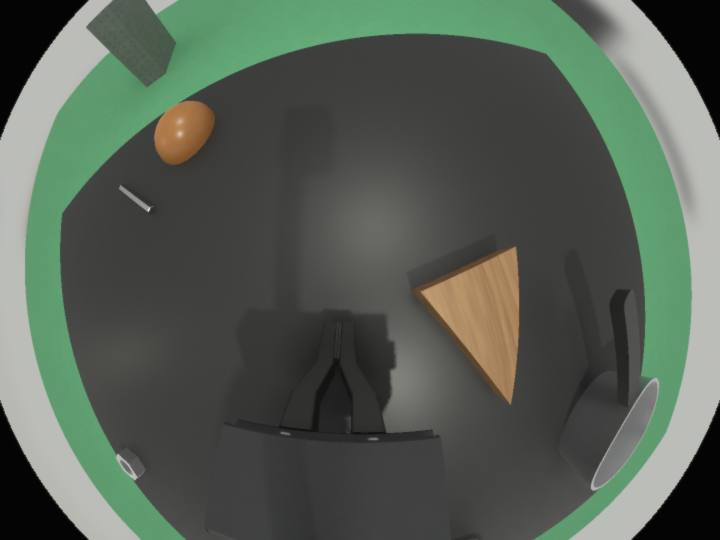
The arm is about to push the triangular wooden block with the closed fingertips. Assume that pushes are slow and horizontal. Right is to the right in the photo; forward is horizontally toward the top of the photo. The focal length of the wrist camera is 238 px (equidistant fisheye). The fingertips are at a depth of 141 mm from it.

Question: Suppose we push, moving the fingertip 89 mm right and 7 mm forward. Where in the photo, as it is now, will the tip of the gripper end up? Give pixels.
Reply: (476, 314)

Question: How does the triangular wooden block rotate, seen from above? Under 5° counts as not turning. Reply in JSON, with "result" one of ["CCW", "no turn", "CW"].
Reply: {"result": "CW"}

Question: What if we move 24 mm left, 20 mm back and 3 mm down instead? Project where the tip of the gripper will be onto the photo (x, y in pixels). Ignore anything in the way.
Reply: (303, 357)
